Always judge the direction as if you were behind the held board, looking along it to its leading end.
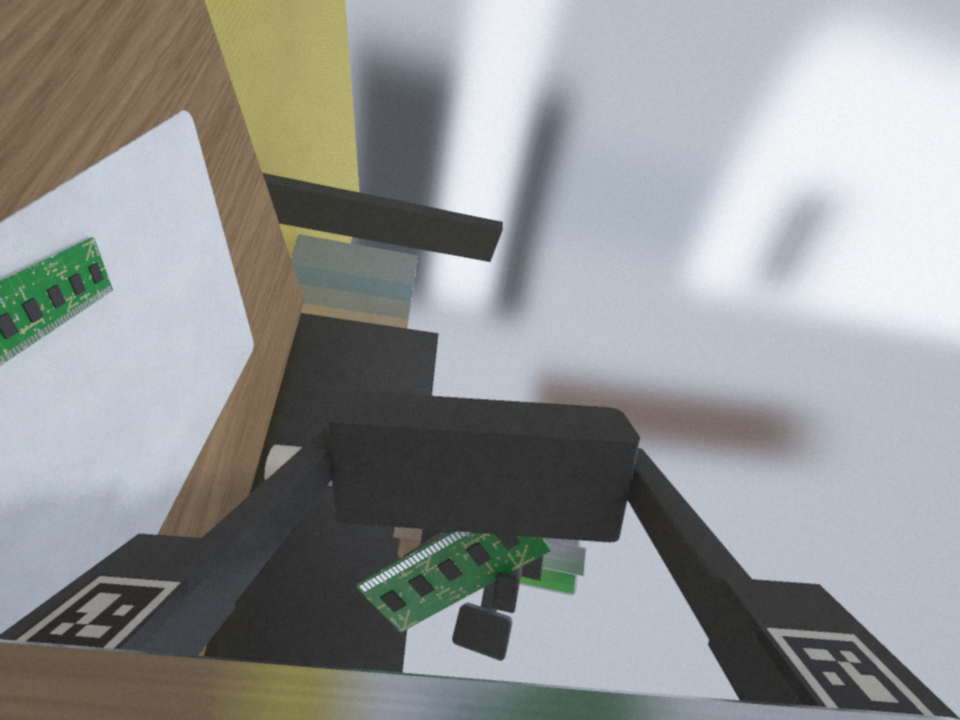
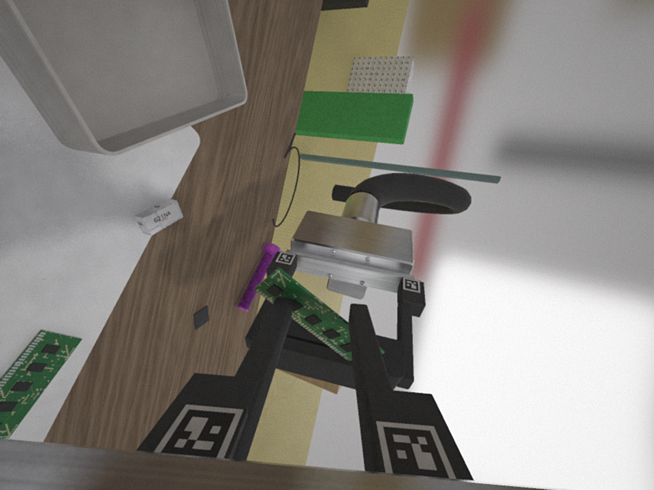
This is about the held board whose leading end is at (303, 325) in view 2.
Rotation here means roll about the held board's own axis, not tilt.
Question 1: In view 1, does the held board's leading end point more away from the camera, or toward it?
Toward
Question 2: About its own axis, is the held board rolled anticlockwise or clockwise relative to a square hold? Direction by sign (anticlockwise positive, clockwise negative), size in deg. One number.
-21
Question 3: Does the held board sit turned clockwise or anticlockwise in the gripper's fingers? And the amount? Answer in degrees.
21° clockwise
